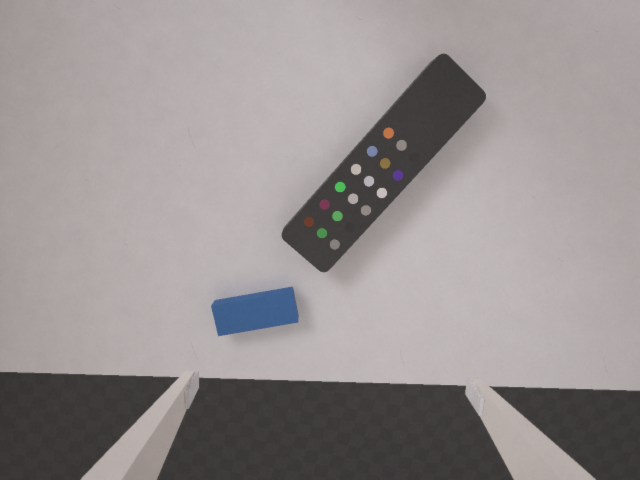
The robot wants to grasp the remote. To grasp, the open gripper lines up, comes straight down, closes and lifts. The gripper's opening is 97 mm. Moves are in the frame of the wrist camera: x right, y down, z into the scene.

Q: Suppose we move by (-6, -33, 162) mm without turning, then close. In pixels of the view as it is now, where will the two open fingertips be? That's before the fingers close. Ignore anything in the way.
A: (252, 264) and (384, 268)

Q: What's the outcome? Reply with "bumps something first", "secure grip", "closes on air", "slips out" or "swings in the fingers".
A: slips out
